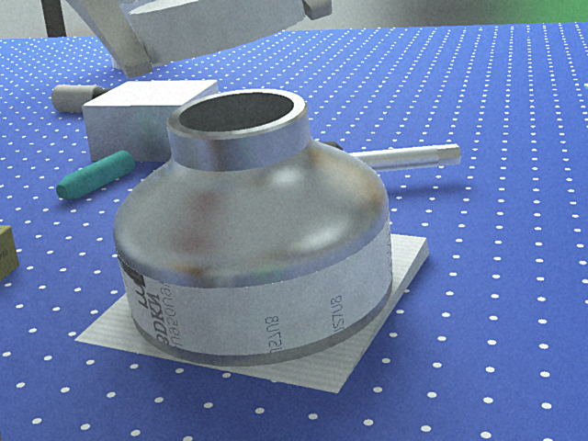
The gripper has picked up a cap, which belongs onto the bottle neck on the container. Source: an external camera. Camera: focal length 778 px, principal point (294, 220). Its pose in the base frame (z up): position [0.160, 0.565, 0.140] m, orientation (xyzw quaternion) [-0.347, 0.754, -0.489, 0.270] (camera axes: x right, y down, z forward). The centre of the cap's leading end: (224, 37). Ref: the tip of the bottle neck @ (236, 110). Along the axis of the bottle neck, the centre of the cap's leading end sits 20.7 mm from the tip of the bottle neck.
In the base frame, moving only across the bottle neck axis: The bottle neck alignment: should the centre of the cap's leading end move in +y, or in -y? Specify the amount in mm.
+y, 1.1 mm

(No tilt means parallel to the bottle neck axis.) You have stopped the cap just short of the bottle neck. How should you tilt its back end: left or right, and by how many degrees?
Right, 8°

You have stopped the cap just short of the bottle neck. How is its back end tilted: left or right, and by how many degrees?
Left, 8°

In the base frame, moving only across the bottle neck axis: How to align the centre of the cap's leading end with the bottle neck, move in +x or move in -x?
-x

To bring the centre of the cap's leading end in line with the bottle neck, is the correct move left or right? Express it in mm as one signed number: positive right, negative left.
0.4

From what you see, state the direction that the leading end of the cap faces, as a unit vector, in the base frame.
[-0.11, -0.15, -0.98]

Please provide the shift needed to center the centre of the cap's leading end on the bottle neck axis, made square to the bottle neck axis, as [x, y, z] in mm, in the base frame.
[-2.5, 1.1, -0.2]

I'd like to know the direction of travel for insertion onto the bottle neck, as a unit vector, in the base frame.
[0.04, -0.08, -1.00]

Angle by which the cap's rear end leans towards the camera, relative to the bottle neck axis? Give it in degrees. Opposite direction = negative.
-5

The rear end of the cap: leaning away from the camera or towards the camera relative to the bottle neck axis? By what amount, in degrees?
away, 5°
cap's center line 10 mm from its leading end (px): (214, 1)
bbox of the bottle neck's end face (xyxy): [168, 89, 304, 135]
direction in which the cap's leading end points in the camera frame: [0.25, 0.90, 0.37]
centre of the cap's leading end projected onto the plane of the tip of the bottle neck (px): (234, 108)
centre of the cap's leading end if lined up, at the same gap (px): (226, 39)
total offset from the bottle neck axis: 2.7 mm
